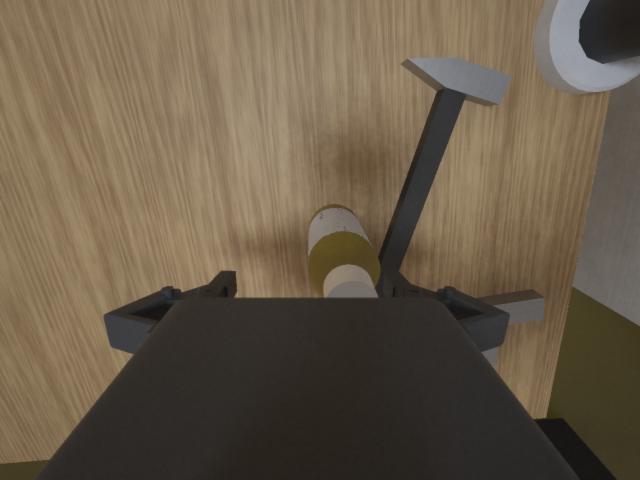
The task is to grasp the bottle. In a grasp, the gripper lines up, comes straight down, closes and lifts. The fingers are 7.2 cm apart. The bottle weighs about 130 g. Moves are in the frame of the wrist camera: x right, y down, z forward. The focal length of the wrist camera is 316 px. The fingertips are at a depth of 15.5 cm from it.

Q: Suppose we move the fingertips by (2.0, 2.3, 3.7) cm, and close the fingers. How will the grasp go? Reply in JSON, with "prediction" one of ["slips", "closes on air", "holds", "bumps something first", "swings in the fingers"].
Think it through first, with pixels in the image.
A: Open fingertips: (285, 310) and (404, 310)
Their height above the table: 11.0 cm
Way in: clear.
The fingers overlap it by 2.6 cm from their tips.
They meet a corner or a slope.
That's too steep for friction to hold.
Answer: {"prediction": "slips"}
